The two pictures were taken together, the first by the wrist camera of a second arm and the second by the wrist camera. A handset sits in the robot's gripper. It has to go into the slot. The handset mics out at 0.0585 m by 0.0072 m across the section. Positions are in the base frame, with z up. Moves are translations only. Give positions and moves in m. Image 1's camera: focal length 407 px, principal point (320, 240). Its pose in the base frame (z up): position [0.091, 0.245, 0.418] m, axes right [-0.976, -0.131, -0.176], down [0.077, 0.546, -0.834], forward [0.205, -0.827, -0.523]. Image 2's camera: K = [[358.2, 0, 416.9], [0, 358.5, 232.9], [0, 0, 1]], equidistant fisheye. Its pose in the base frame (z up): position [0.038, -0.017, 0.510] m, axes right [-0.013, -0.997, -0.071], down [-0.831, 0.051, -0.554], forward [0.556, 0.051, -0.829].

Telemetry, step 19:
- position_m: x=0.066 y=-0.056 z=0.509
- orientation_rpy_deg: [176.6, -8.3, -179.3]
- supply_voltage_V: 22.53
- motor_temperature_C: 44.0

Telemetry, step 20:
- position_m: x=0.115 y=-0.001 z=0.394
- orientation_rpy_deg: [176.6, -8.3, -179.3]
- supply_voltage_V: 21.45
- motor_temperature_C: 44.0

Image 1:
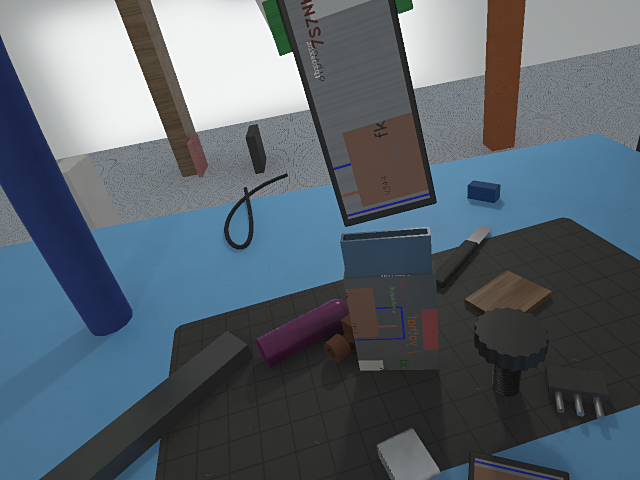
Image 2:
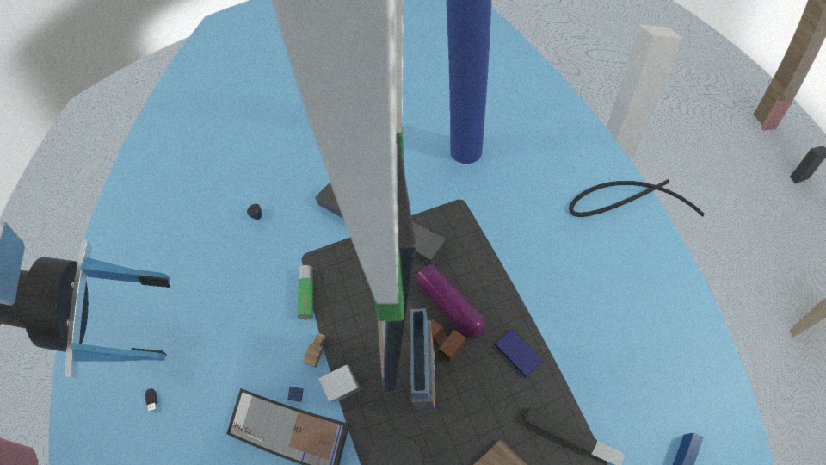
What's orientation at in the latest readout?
[176.6, -8.3, -179.3]

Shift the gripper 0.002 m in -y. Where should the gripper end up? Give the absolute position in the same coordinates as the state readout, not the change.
x=0.115 y=-0.003 z=0.394

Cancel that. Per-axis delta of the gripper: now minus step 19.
x=0.049 y=0.055 z=-0.115

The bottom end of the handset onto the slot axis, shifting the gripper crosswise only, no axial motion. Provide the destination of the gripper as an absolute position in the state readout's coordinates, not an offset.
x=0.121 y=-0.021 z=0.394
